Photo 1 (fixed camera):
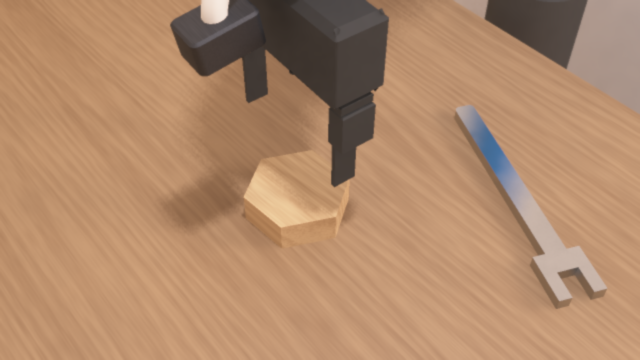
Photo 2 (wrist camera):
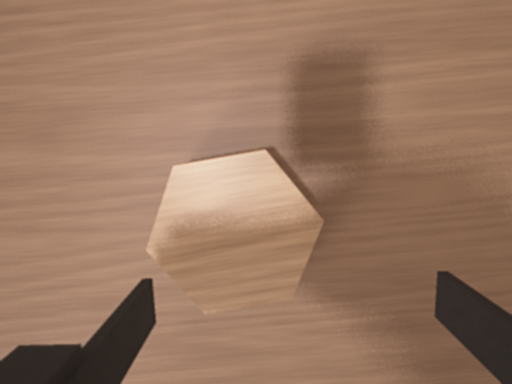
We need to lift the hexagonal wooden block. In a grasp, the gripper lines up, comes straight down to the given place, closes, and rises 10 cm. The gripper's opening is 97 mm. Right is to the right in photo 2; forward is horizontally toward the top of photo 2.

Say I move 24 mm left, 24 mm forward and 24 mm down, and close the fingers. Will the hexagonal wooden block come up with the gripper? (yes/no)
yes
